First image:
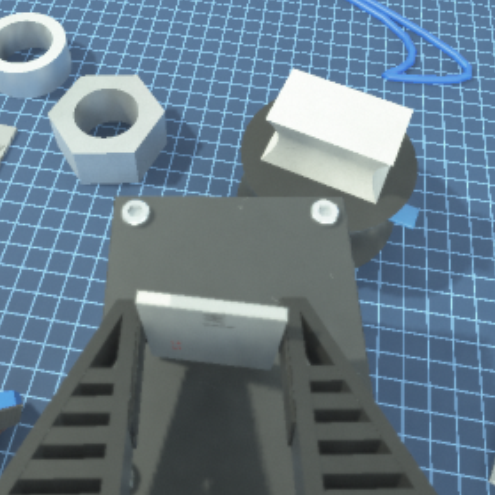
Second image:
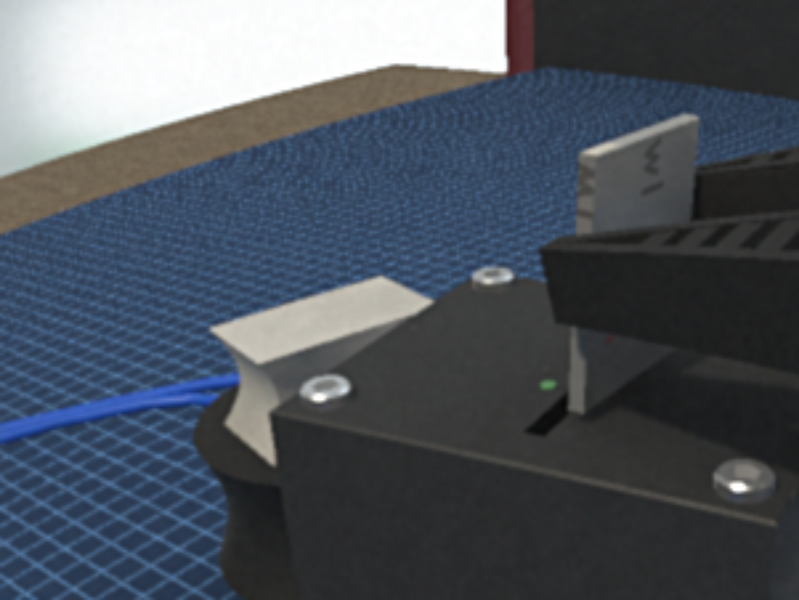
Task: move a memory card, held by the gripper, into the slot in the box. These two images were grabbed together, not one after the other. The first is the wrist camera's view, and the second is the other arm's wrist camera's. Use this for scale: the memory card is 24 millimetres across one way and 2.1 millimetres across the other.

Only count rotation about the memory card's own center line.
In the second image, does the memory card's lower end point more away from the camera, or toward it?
Away
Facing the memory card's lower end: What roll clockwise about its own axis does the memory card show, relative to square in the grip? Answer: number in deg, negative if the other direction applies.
-8
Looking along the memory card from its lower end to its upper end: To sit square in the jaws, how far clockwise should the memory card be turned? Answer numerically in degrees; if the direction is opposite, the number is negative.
8
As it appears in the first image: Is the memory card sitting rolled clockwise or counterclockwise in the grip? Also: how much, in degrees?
8 degrees clockwise
